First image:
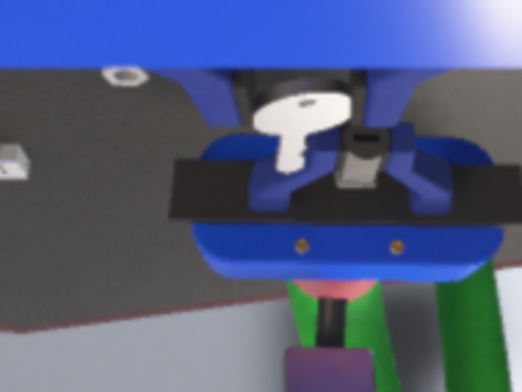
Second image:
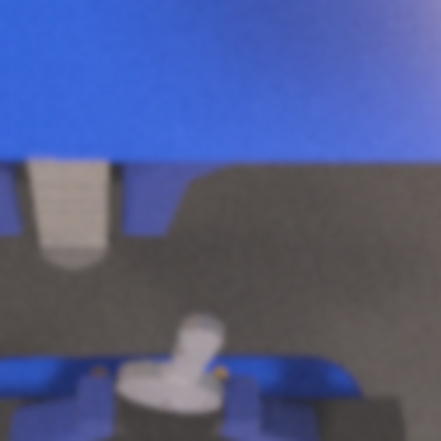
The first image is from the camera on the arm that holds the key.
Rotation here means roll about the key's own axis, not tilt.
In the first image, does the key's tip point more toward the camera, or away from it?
away
